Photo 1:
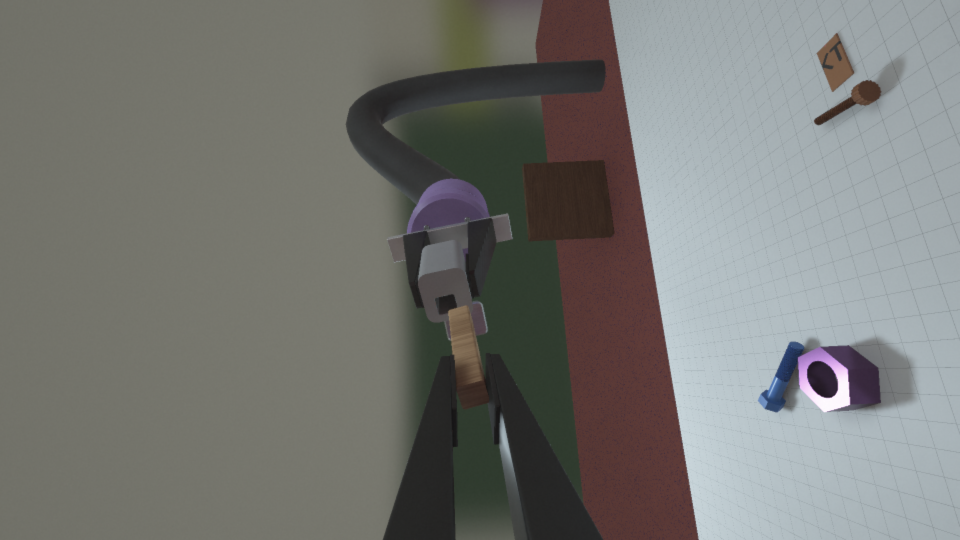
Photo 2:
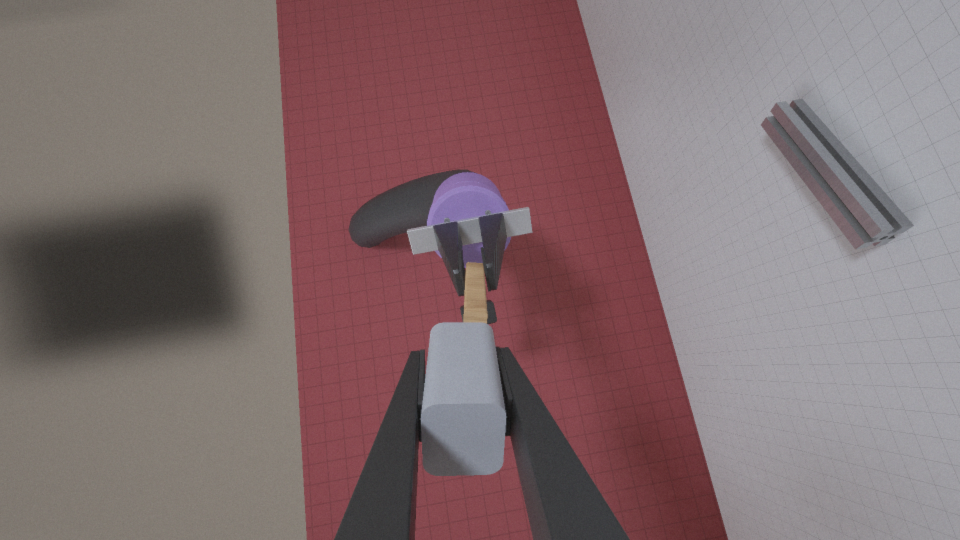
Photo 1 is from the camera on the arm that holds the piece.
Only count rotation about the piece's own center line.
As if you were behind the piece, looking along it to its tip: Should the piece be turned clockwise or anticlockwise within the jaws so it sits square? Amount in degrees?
15° clockwise
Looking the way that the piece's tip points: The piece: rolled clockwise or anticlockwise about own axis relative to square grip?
anticlockwise
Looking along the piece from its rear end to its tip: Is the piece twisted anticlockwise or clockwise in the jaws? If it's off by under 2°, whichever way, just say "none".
anticlockwise
